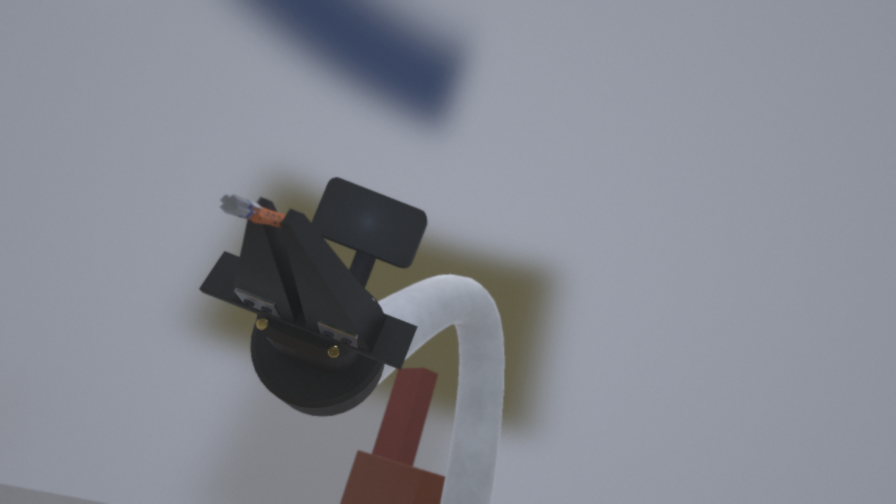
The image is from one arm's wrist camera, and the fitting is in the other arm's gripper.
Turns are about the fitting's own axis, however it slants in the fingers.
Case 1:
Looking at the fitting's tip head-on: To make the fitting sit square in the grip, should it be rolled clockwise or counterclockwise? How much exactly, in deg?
counterclockwise, 24 degrees
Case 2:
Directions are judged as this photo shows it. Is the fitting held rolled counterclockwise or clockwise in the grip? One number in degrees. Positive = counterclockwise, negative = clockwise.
-24
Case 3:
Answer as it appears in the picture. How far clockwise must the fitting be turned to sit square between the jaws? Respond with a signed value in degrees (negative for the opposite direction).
-24
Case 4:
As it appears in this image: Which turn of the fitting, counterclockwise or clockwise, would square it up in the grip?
counterclockwise
